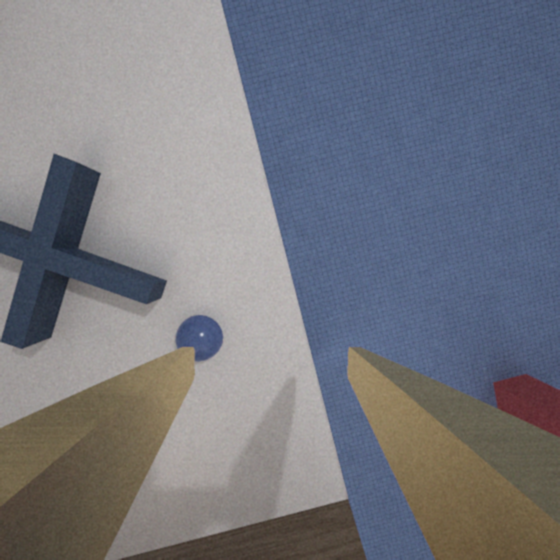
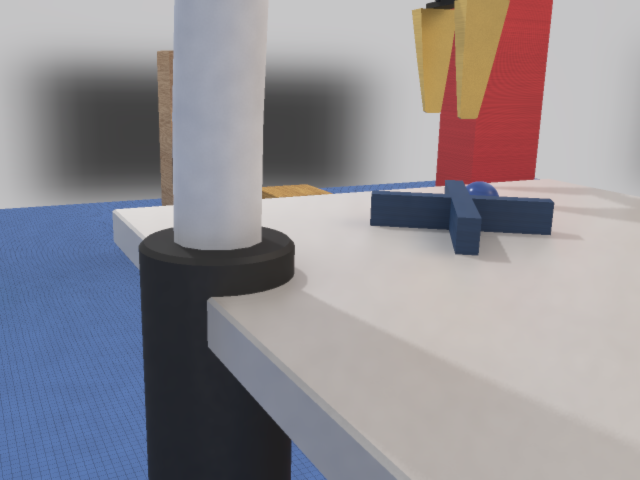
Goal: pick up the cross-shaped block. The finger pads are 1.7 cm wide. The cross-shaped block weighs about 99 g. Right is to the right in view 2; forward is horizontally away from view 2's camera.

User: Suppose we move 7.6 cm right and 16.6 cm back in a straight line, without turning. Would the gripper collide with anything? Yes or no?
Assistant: No
